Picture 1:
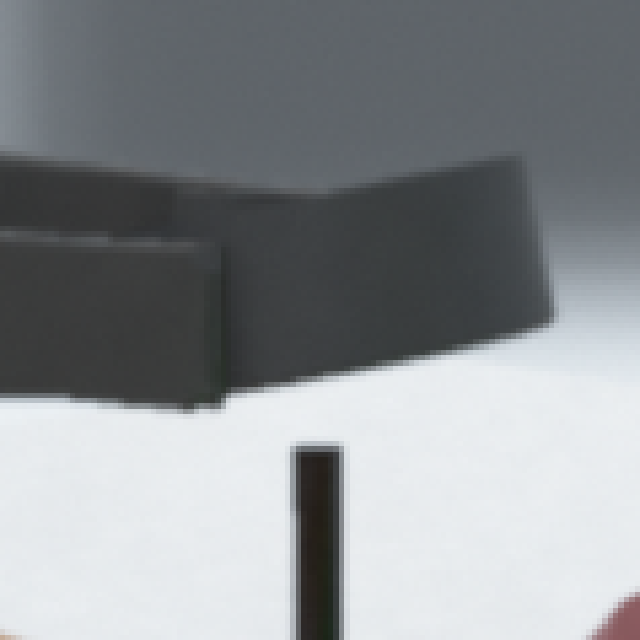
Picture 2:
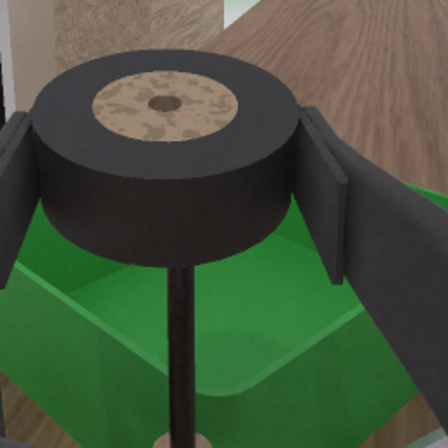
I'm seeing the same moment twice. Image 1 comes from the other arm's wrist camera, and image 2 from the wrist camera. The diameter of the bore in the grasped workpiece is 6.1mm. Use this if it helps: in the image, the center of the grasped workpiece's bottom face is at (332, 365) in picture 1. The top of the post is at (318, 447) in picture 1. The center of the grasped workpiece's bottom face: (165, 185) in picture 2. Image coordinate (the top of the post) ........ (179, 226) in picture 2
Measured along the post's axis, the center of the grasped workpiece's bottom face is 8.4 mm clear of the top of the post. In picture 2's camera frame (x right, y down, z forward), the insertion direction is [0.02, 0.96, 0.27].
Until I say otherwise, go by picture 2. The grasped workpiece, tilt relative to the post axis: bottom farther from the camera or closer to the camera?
Farther
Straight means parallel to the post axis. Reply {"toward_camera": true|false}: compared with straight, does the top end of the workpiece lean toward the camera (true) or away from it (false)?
{"toward_camera": true}
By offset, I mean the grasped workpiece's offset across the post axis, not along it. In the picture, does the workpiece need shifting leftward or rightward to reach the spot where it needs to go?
It needs shifting rightward.
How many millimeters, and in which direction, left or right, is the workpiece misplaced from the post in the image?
3 mm, left
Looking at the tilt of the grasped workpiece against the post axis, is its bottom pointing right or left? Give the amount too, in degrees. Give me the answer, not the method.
Left, 1 degree
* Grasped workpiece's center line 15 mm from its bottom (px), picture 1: (304, 225)
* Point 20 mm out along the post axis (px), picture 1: (317, 258)
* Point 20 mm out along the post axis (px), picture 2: (178, 128)
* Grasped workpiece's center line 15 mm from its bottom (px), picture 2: (165, 117)
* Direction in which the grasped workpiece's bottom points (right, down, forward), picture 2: [0.01, 0.89, 0.46]
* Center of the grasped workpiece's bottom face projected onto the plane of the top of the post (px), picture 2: (166, 226)
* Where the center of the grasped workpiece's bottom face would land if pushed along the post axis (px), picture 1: (332, 443)
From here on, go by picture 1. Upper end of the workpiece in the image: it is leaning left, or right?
left
